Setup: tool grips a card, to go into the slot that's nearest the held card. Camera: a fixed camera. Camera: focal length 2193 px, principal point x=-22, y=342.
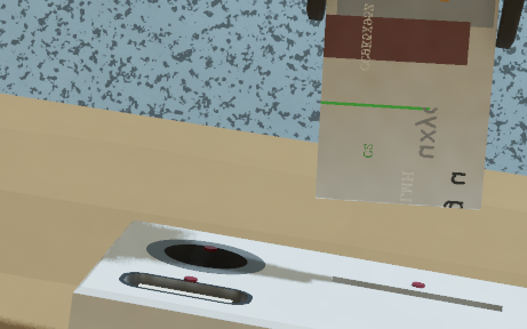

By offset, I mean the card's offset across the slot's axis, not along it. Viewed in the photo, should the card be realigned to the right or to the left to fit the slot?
Right
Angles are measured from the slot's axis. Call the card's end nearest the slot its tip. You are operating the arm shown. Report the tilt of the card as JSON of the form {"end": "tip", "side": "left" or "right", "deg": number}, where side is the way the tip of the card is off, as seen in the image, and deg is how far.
{"end": "tip", "side": "right", "deg": 5}
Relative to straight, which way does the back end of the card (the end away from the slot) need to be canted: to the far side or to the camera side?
Far side
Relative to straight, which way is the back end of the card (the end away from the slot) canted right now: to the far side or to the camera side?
Camera side
